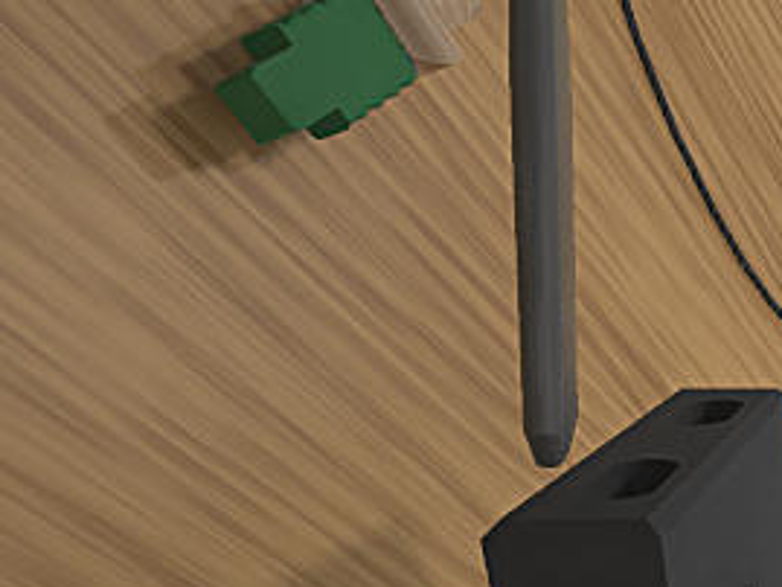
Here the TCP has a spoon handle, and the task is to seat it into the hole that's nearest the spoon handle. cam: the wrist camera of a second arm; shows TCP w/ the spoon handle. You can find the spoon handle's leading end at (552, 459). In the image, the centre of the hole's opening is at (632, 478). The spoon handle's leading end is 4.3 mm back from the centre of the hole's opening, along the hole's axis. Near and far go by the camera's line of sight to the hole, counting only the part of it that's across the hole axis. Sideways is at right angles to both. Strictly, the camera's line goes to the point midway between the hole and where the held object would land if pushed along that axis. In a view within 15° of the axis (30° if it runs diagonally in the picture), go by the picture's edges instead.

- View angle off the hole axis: 75 deg
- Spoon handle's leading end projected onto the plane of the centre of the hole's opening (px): (559, 497)
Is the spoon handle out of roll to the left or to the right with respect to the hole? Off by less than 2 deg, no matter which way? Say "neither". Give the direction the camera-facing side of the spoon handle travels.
Right
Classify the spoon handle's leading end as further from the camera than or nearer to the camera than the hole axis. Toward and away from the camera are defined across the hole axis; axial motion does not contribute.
Nearer
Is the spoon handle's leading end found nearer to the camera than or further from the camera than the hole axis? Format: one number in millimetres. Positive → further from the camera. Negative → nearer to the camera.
-5.0
